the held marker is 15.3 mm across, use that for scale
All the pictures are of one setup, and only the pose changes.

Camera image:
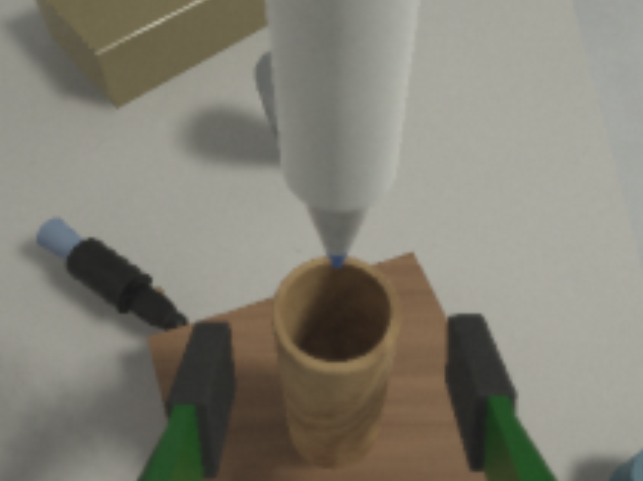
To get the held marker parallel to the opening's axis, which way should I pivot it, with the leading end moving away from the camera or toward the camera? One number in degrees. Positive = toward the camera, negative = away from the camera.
0
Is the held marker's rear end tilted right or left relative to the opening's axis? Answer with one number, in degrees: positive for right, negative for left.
0
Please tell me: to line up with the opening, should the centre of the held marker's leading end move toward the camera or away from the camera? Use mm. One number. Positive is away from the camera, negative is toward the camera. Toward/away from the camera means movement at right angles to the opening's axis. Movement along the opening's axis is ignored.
0.0
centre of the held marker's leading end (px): [337, 264]
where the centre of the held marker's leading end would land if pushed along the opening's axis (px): [336, 310]

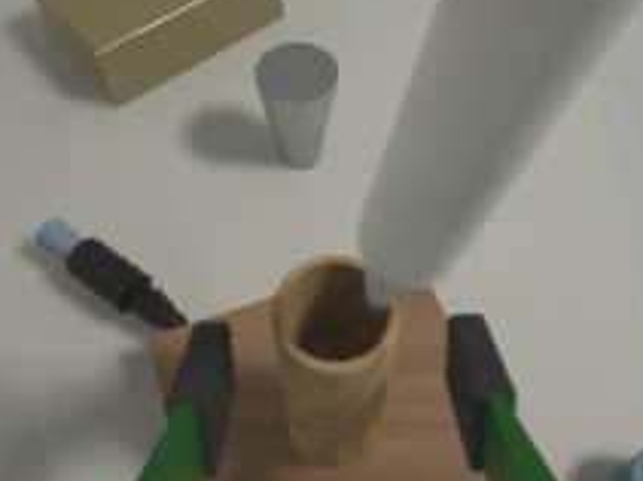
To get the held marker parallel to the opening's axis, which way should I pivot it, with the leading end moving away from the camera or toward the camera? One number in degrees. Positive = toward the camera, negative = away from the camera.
4
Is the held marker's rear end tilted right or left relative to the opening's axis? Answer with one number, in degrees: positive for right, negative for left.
8
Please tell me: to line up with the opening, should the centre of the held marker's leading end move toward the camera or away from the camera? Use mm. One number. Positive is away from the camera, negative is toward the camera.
3.3
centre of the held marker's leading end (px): [372, 308]
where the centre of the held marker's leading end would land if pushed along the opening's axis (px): [370, 329]

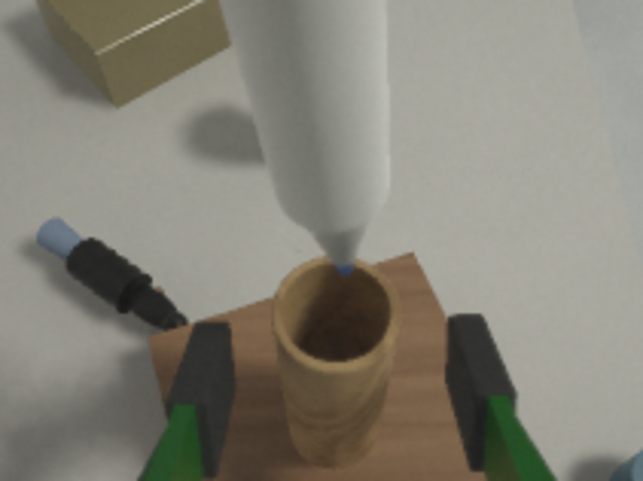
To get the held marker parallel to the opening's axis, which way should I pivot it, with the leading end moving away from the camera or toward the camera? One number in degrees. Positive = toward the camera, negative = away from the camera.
3
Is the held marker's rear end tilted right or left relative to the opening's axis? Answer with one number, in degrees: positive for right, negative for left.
-5
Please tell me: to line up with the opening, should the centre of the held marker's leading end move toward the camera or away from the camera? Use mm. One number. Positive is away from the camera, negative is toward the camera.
0.8
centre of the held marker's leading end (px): [345, 272]
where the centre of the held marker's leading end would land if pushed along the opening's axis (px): [343, 314]

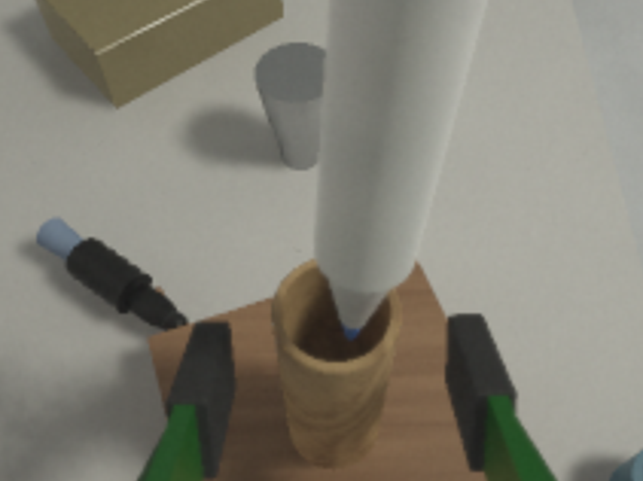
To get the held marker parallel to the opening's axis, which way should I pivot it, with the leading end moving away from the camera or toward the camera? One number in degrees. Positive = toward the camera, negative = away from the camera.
-5
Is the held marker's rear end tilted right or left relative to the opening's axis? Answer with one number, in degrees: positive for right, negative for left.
3
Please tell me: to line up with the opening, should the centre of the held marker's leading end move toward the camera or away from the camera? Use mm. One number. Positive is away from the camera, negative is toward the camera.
6.1
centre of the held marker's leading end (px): [350, 335]
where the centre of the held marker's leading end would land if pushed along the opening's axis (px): [349, 341]

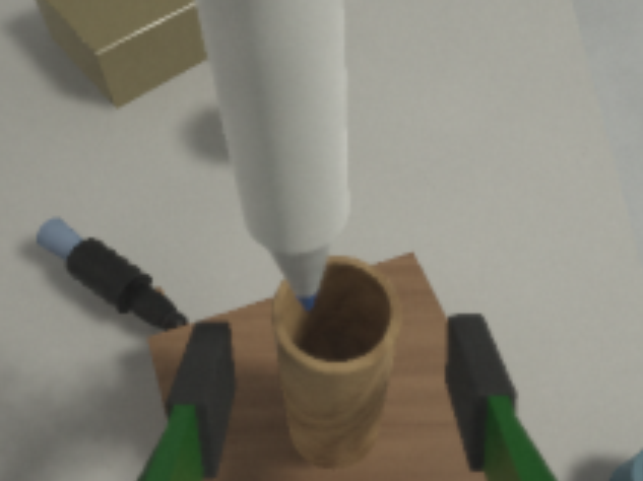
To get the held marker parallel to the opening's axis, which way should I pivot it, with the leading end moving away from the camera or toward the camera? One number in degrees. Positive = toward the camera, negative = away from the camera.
-5
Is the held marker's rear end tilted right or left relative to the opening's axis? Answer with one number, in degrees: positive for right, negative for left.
-2
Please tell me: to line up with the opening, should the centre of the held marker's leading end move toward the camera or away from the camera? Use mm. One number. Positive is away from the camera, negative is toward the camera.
2.6
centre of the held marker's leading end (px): [307, 306]
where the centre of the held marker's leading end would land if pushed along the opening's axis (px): [308, 323]

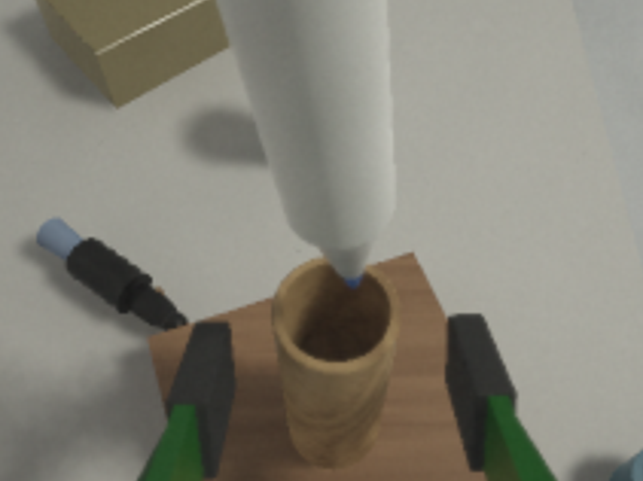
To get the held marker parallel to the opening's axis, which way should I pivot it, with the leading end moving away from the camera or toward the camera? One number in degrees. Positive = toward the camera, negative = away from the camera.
3
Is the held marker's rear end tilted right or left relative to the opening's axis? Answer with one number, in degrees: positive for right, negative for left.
-6
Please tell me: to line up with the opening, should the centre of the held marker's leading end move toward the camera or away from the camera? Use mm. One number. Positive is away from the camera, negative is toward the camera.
1.3
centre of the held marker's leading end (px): [353, 283]
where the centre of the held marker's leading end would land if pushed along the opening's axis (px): [351, 317]
